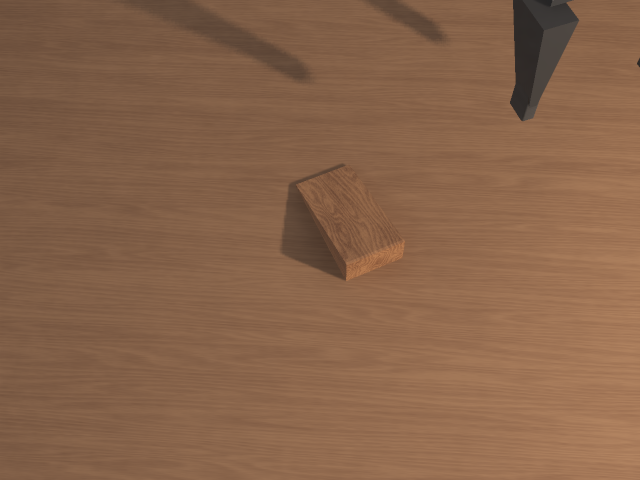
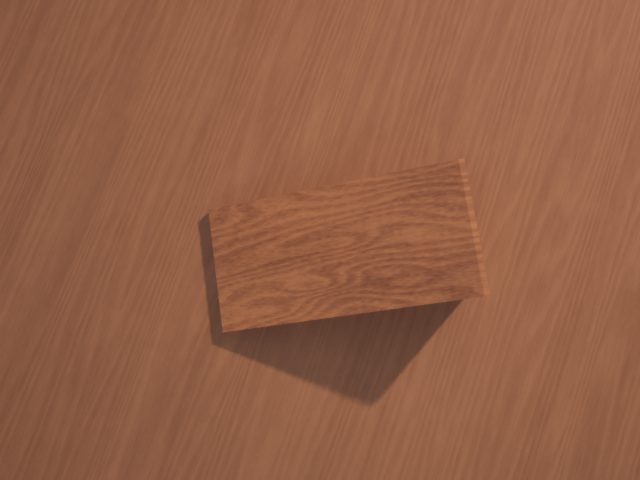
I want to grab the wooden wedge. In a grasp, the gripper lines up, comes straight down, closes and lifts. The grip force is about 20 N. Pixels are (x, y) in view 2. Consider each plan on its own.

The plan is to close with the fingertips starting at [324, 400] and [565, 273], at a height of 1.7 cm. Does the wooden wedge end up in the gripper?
No

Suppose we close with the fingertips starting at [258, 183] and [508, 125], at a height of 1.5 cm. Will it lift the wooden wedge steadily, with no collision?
No.

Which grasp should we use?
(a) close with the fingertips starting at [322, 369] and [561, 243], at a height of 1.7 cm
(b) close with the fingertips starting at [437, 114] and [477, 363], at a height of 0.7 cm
(b)

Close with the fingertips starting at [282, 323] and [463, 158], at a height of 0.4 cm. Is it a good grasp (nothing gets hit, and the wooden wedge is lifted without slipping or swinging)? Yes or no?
No

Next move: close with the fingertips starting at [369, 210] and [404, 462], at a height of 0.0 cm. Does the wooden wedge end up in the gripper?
No.

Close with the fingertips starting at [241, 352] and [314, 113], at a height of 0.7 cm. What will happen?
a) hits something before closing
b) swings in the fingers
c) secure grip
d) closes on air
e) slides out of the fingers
e

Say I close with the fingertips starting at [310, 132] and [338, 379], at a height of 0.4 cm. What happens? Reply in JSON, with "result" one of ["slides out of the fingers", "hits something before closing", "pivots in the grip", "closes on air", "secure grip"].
{"result": "secure grip"}

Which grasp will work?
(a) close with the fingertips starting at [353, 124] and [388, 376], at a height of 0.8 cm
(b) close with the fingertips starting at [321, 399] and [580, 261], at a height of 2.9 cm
(a)
